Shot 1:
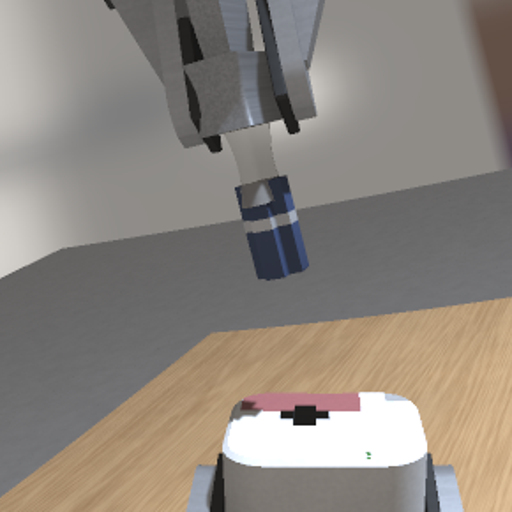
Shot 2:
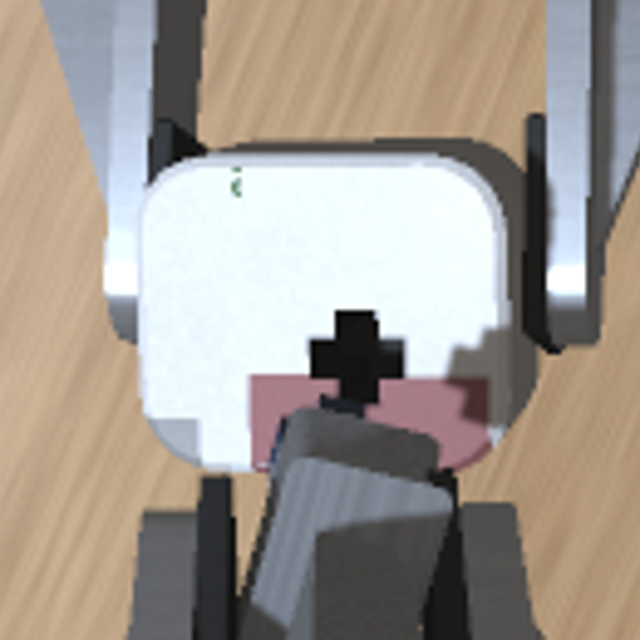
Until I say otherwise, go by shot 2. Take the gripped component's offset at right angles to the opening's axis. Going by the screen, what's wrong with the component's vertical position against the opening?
It's low
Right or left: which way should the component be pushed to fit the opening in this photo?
It should be pushed to the left.
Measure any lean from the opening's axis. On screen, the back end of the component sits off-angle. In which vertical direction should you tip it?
Up
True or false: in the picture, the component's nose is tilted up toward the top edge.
True
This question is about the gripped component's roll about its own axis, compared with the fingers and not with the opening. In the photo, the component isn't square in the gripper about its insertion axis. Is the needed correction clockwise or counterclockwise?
Counterclockwise
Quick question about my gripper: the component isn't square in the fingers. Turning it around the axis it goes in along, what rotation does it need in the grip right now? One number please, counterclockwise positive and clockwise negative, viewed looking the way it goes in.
16°
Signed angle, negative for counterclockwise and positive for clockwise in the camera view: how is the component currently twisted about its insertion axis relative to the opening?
17°
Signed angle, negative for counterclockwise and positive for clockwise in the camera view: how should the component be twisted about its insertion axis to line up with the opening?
-17°
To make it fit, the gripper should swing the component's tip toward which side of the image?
Right
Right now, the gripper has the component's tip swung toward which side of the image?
Left
